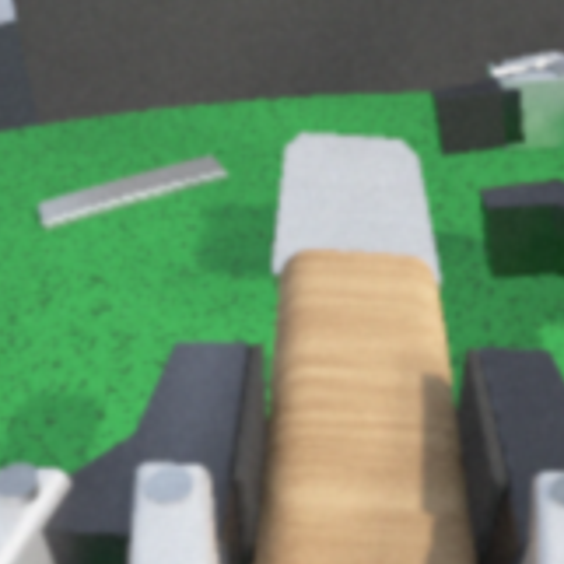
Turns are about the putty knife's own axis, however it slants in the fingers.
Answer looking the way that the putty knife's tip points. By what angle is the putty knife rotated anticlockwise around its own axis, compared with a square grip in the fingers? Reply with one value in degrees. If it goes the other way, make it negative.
-2.9

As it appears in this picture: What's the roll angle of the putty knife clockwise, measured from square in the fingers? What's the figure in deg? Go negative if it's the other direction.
2.9

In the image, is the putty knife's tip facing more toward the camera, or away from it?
away
